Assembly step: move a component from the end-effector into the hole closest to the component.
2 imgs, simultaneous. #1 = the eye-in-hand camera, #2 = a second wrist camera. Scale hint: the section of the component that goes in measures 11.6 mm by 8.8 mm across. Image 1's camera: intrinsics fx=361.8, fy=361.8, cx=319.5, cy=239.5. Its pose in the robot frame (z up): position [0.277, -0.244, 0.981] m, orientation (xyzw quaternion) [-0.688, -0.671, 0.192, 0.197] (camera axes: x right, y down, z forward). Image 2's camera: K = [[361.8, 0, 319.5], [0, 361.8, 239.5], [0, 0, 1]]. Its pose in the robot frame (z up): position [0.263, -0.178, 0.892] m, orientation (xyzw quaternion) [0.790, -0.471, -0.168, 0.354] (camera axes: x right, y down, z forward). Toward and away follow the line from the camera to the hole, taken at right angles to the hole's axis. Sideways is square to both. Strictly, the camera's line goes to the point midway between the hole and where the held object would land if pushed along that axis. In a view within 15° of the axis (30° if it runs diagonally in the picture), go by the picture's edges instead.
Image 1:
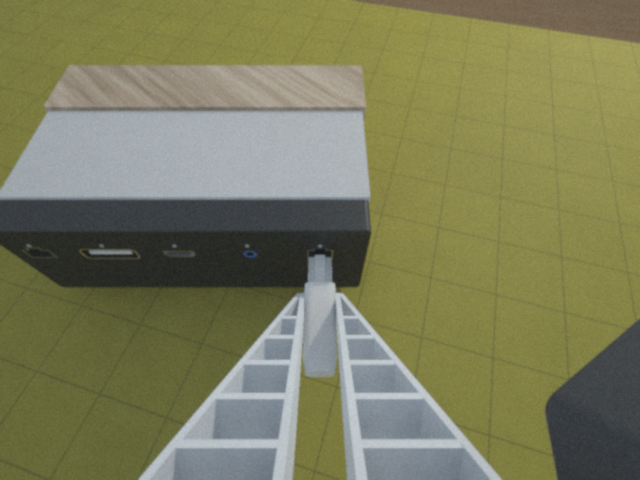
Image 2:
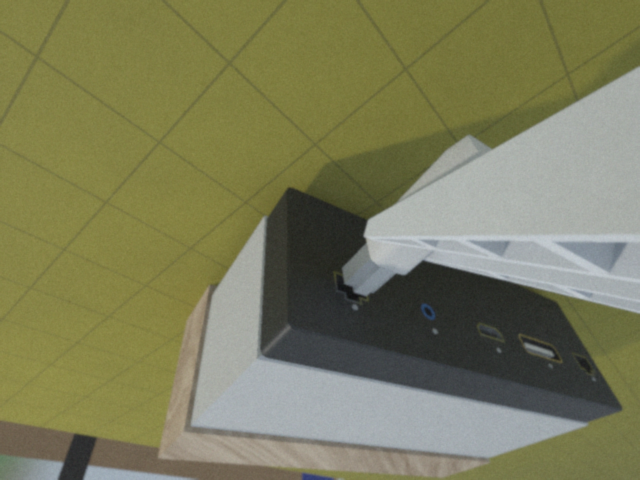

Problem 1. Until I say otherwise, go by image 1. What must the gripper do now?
It's lined up and straight, so guide it straight in.
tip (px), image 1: (320, 260)
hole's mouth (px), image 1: (320, 254)
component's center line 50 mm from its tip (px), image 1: (319, 360)
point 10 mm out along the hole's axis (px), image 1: (320, 271)
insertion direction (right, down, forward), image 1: [0.00, -0.85, 0.53]
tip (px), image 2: (357, 280)
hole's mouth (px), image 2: (351, 286)
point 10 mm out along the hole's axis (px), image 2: (368, 269)
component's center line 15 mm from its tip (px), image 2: (385, 254)
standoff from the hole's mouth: 3.6 mm
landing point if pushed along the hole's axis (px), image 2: (351, 286)
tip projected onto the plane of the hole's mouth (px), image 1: (320, 254)
